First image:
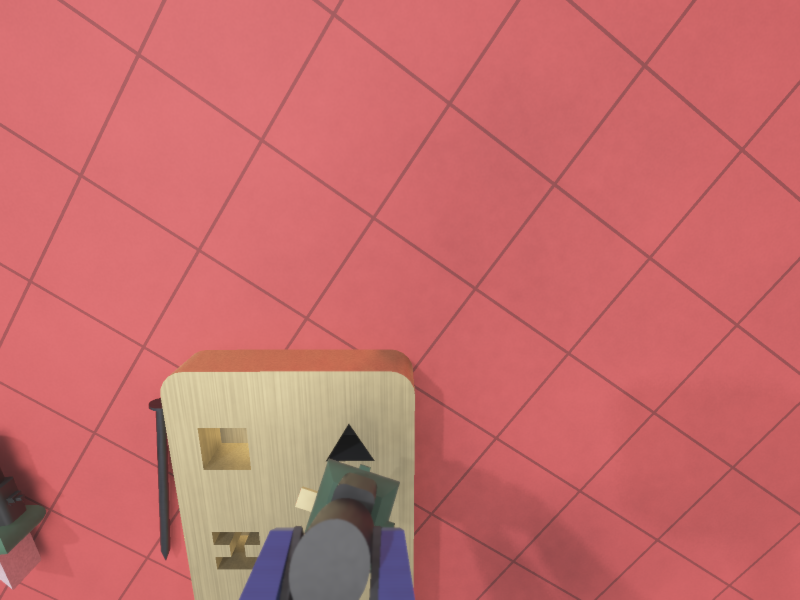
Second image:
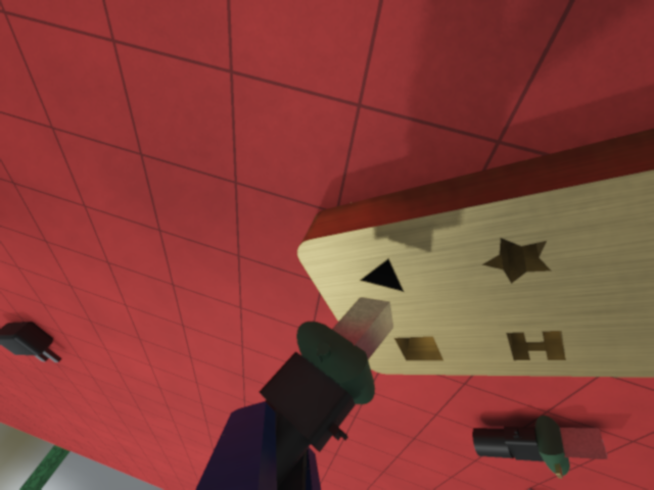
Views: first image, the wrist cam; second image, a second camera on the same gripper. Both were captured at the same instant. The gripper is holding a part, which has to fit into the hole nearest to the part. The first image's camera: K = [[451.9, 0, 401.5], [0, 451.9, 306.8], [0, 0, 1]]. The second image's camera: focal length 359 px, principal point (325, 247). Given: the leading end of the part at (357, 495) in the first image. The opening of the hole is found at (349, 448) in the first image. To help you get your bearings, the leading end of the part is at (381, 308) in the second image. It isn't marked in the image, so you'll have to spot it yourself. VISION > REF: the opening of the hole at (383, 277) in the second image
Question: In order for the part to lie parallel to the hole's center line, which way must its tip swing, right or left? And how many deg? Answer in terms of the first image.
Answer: Left, 4°

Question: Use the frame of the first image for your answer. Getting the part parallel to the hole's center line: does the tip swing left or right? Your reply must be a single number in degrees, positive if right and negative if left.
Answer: -4

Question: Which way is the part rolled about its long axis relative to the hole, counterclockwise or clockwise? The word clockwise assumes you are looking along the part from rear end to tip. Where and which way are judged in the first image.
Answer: Clockwise

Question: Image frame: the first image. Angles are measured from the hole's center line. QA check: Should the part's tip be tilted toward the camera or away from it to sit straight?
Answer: The tip should be tilted 27° toward the camera.

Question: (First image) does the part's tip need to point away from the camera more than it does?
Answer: no

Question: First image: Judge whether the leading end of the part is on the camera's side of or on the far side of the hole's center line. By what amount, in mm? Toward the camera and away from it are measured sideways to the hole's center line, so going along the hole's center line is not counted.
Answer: Far side, 3.2 mm

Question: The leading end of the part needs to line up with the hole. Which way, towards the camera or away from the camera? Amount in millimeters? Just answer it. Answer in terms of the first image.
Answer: Towards, 3.2 mm
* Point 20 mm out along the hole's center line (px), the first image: (342, 490)
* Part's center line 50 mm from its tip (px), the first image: (334, 556)
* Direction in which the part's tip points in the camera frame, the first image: [-0.01, 0.19, 0.98]
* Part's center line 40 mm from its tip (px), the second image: (286, 423)
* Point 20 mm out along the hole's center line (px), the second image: (372, 324)
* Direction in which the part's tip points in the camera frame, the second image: [0.65, -0.64, 0.41]
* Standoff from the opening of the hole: 17.5 mm
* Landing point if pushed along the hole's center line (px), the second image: (390, 267)
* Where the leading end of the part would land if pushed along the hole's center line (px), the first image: (362, 459)

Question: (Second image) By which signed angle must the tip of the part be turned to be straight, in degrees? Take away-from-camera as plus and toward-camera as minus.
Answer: +14°

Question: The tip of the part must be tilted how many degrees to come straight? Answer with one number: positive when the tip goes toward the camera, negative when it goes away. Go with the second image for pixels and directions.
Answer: -14°
